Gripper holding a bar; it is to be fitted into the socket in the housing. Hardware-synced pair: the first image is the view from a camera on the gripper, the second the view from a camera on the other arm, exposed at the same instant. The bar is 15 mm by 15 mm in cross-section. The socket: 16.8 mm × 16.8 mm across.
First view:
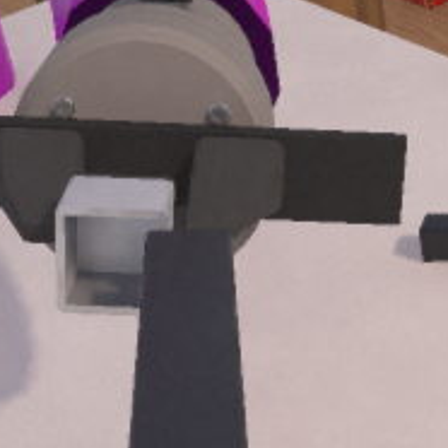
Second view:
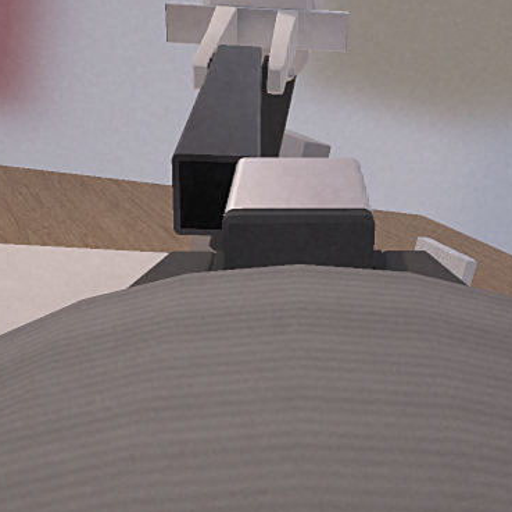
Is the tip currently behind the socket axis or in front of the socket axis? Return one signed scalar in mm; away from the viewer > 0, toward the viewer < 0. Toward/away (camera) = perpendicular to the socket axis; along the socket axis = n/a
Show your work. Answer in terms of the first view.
The first view: tip at (189, 270), socket at (111, 262)
The second view: tip at (216, 196), socket at (298, 215)
Let g be the gap along the axis, d the offset away from the first view's camera, and s the offset to the right in the first view
s ≈ 13.9 mm
In the first view it looks -2.8 mm out along the axis: 0.32 g + 0.95 d - 0.07 s = -2.8
In the second view it looks 3.3 mm out along the axis: 0.39 g - 0.9 d - 0.18 s = 3.3
Solving: g = 5.9 mm, d = -3.9 mm
Final answer: -3.9
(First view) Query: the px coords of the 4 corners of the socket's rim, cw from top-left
(64, 215), (158, 219), (157, 308), (65, 304)
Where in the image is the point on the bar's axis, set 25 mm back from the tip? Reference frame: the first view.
(189, 320)
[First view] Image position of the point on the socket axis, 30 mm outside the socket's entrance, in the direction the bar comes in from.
(94, 318)
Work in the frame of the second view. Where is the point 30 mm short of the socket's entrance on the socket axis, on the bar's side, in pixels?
(298, 158)
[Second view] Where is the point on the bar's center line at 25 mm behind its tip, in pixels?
(224, 153)
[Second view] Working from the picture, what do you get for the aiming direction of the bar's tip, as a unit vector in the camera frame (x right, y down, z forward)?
[0.08, 0.42, -0.90]
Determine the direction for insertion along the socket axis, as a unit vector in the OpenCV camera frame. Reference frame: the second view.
[0.03, 0.43, -0.90]
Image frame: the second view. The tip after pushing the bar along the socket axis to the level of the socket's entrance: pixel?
(212, 209)
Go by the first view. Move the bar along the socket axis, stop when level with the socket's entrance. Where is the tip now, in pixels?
(191, 260)
